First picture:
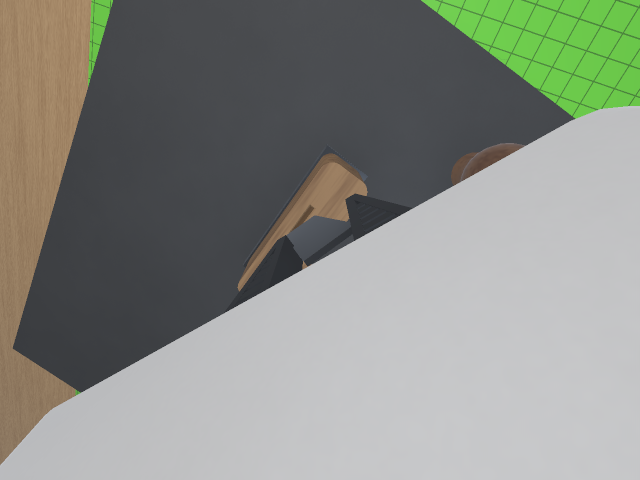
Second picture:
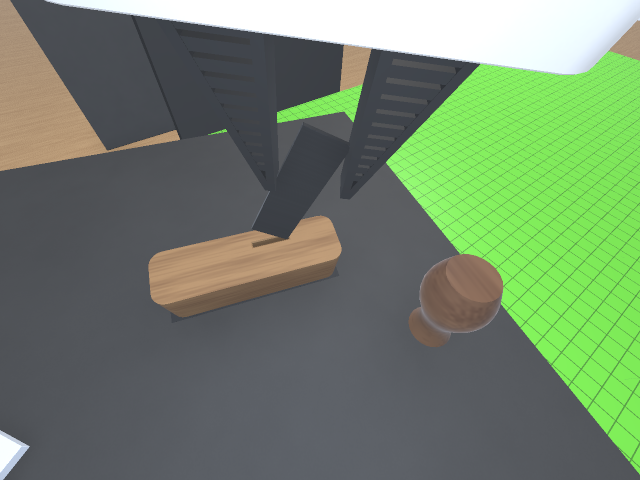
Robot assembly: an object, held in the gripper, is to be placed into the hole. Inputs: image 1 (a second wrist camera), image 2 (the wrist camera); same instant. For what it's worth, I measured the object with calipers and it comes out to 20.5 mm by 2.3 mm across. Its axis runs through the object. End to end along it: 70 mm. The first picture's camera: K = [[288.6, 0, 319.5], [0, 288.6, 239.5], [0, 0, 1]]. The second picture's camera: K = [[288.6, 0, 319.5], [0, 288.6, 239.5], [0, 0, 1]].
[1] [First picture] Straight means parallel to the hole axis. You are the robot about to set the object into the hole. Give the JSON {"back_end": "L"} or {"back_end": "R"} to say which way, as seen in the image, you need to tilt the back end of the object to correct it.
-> {"back_end": "L"}
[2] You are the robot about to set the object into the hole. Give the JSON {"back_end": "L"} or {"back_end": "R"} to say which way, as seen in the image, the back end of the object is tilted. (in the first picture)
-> {"back_end": "R"}
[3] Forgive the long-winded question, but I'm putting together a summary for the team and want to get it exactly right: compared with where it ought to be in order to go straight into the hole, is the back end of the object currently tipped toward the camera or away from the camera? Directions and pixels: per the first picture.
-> Toward
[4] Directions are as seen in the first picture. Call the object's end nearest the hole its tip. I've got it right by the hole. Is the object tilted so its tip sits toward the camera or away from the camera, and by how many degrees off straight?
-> Tip away from the camera, 20°
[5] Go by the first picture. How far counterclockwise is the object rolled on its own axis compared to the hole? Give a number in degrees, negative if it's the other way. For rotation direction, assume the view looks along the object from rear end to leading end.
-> -22
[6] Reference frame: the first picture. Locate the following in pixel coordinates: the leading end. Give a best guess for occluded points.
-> [300, 227]
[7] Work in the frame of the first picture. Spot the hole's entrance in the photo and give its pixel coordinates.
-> [301, 221]
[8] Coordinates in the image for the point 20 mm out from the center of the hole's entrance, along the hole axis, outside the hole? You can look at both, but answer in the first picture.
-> [299, 235]
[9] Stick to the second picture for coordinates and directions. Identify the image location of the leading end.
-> [269, 233]
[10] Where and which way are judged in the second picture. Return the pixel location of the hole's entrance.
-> [270, 240]
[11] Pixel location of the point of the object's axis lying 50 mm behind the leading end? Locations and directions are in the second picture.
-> [306, 171]
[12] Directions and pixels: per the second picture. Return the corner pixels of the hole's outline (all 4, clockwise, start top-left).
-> [251, 242], [287, 234], [288, 238], [253, 247]
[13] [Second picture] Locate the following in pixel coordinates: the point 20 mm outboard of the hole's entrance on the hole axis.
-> [268, 223]
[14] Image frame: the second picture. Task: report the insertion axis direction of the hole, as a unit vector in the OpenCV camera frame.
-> [-0.10, 0.45, 0.89]
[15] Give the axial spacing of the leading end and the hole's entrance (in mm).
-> 9.3 mm
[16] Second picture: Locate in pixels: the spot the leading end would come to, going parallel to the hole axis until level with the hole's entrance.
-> [270, 240]
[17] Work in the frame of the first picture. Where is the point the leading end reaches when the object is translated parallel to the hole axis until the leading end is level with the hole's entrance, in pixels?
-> [301, 221]
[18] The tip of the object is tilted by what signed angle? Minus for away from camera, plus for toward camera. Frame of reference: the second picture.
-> +3°
